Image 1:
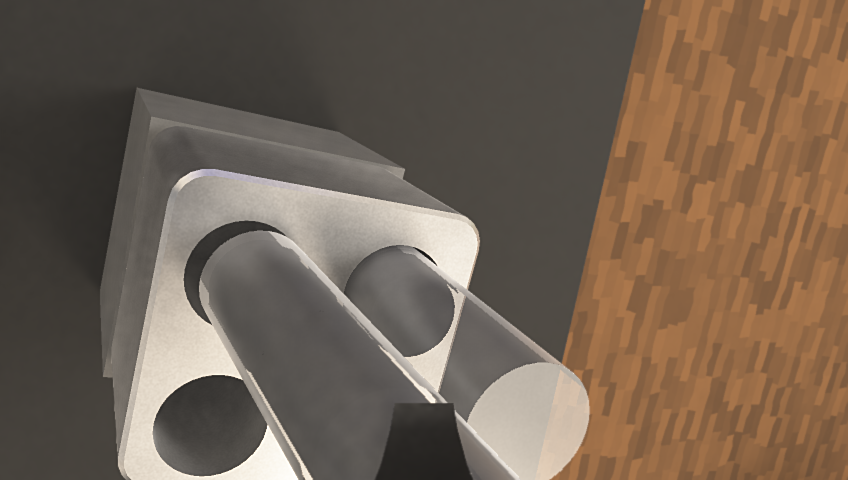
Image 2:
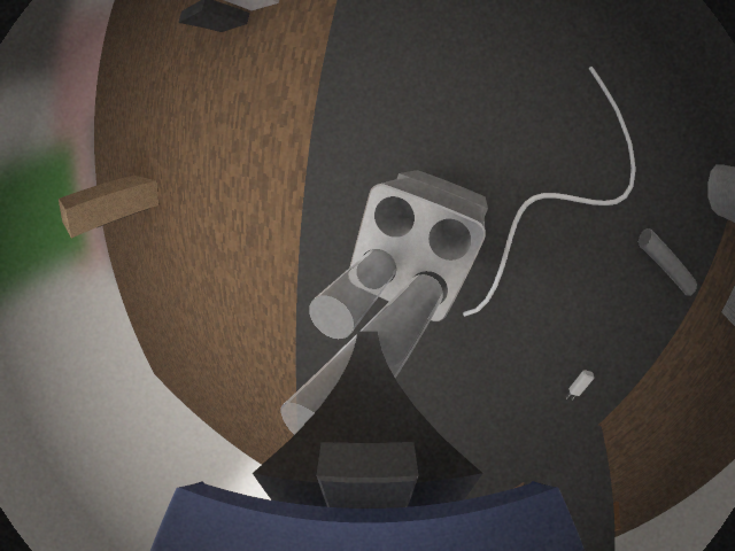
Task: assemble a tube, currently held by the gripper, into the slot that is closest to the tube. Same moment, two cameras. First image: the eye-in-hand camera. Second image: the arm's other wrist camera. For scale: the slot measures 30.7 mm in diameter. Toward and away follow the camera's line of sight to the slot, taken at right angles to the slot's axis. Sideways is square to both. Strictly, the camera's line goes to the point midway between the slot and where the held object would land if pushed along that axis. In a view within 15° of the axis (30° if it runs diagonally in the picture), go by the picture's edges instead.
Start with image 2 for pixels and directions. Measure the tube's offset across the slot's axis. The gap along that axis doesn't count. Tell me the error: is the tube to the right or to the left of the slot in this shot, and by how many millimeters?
To the left, 1.7 millimeters

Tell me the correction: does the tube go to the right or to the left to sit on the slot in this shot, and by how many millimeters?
To the right, 1.7 millimeters

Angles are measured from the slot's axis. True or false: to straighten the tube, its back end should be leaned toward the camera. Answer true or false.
false

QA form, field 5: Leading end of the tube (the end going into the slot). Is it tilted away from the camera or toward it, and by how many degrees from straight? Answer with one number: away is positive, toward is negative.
3°

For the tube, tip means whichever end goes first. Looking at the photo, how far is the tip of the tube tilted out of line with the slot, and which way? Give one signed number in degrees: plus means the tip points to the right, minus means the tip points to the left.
6°

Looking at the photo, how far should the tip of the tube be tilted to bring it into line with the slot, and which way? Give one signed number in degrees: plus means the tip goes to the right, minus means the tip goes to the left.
-6°

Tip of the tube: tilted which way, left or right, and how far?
6° to the right
